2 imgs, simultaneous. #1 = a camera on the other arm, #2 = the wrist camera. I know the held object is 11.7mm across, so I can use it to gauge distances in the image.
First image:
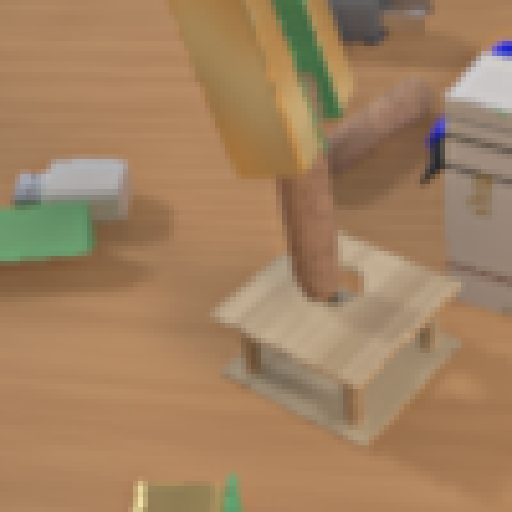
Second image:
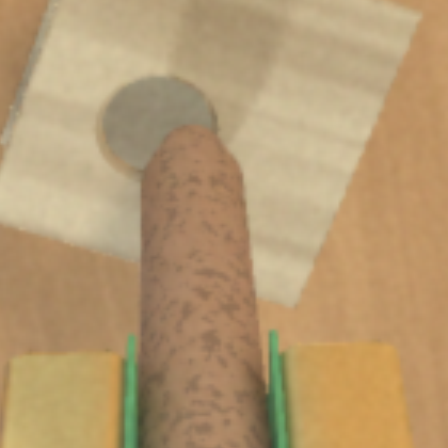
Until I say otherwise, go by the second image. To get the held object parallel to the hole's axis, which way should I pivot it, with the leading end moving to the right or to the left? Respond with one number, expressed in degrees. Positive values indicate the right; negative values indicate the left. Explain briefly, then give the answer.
Leading end at (191, 151)
30 mm back along its center line: (198, 311)
If it were straight, that would be at (194, 300)
The difference has a component of 4.0 px to the right
At about 10.16 px/mm, that's 4.0 / 10.16 = 0.4 mm
Its tail end leans asin(0.4 / 30) = 1° that way, so its leading end points to the left
Answer: +1
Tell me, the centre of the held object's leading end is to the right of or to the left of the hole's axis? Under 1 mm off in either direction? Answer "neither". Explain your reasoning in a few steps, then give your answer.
Leading end at (191, 151), hole at (156, 129)
Gap along the axis ≈ 0.3 mm
Pushed straight in, it lands at (191, 150)
Its miss has a component of 34.2 px to the right
Scale that way ≈ 8.46 px/mm
Offset = 34.2 / 8.46 = 4.0 mm
Answer: Right
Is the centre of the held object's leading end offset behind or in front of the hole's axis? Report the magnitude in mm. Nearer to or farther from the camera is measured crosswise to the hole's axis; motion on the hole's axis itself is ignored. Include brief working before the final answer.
The second image: leading end at (191, 151), hole at (156, 129)
The first image: leading end at (320, 291), hole at (336, 283)
Let g be the gap along the axis, d the offset away from the second image's camera, and s the offset to the right in the second image
s ≈ 4.0 mm
In the second image it looks 2.5 mm out along the axis: 0.47 g + 0.88 d - 0.02 s = 2.5
In the first image it looks -1.6 mm out along the axis: 0.76 g + 0.24 d - 0.61 s = -1.6
Solving: g = 0.2 mm, d = 2.8 mm
Answer: Behind, 2.8 mm
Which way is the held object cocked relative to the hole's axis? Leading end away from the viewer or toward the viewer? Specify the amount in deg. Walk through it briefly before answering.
Leading end at (191, 151)
30 mm back along its center line: (198, 311)
If it were straight, that would be at (194, 300)
The difference has a component of 11.3 px away from the viewer
At about 8.74 px/mm, that's 11.3 / 8.74 = 1.3 mm
Its tail end leans asin(1.3 / 30) = 2° that way, so its leading end points toward the viewer
Answer: Toward, 2°
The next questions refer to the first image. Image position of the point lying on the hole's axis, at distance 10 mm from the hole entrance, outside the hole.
(333, 250)
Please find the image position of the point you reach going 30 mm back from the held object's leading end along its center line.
(303, 187)
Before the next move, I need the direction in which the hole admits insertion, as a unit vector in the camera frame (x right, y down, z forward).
[0.01, 0.85, 0.53]
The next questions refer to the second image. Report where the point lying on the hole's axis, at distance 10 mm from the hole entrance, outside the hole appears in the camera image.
(155, 172)
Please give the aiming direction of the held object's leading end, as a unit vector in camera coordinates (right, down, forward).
[-0.07, -0.34, 0.94]
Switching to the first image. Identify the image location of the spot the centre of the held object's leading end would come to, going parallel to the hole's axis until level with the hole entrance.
(320, 292)
